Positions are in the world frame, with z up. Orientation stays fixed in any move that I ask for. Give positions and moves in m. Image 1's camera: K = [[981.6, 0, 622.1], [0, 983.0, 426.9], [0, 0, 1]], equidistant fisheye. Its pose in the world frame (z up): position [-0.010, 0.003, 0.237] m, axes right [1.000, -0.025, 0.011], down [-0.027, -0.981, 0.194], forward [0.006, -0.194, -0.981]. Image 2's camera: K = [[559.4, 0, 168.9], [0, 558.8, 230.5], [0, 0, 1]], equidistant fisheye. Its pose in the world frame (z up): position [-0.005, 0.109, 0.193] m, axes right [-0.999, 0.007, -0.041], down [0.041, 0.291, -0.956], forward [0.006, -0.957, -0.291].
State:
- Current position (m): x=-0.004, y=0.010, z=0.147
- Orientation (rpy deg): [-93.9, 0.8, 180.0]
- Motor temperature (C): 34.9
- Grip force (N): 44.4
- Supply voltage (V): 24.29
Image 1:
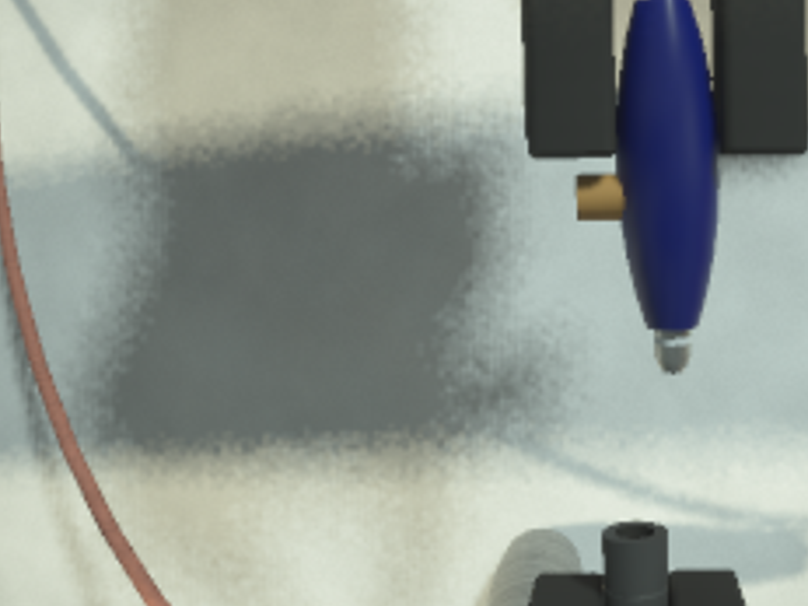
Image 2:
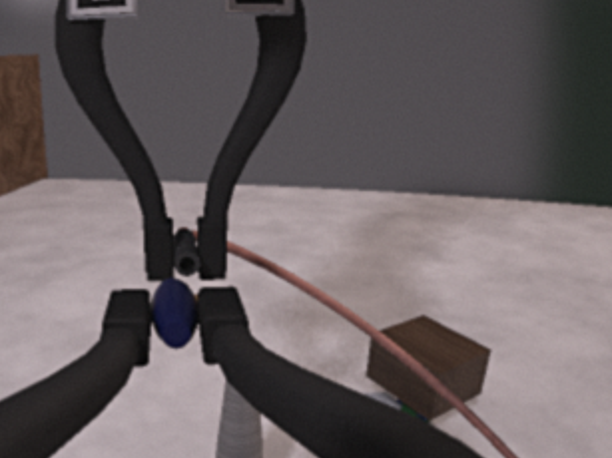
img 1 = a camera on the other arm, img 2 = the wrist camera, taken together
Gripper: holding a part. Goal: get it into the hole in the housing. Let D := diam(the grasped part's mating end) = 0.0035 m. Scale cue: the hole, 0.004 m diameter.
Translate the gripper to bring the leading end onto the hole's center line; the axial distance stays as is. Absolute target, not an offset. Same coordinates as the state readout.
x=-0.008, y=0.010, z=0.146
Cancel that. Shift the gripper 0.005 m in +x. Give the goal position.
x=0.001, y=0.010, z=0.147
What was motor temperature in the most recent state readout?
34.9 C
